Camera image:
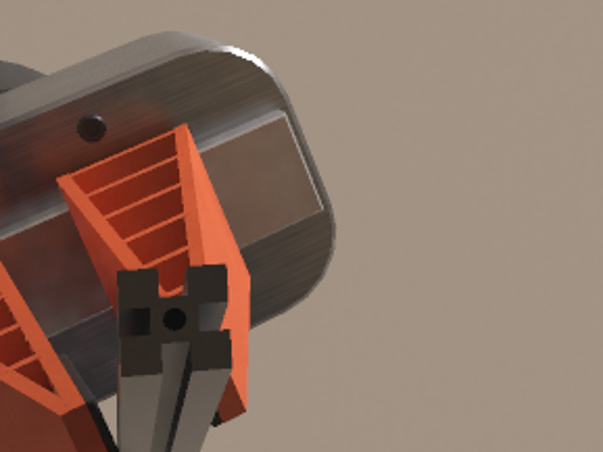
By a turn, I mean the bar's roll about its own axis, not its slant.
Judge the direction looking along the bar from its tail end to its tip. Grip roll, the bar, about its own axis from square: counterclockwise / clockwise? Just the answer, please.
counterclockwise
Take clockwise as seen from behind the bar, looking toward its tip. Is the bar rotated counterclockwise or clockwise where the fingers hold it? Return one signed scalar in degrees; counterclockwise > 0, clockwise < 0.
+22
